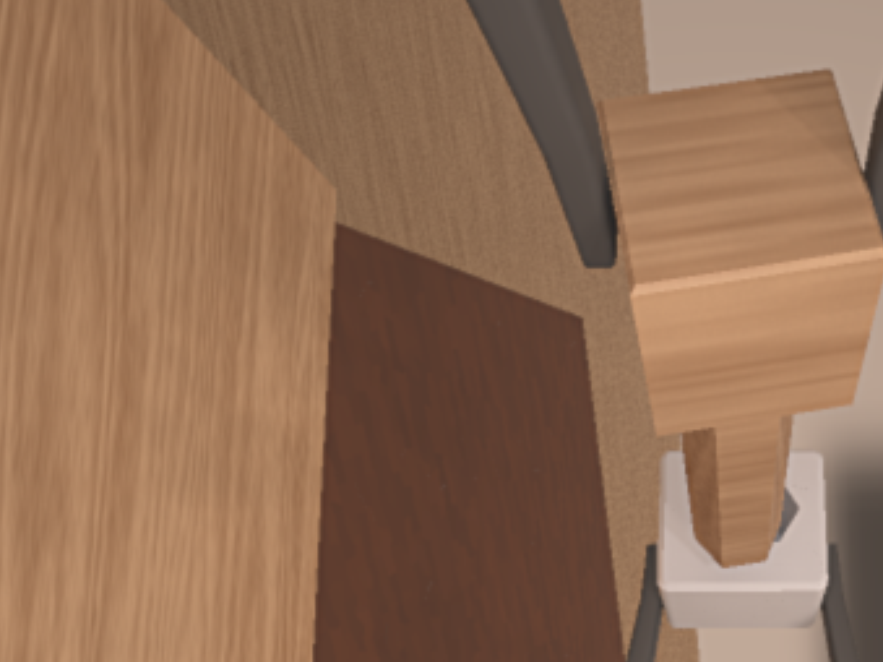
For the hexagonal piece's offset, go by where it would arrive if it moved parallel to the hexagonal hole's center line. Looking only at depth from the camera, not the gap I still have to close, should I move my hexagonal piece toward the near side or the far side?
Toward the far side.
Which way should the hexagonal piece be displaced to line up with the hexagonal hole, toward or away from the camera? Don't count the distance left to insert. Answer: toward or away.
away
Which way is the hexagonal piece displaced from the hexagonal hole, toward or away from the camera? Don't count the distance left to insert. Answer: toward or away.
toward
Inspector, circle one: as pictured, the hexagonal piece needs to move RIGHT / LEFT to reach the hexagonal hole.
Right
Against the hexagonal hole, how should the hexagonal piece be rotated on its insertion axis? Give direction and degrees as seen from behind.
Clockwise 10°
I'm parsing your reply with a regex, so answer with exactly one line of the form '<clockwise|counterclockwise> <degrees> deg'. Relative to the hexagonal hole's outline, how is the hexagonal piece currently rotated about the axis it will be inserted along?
counterclockwise 10 deg
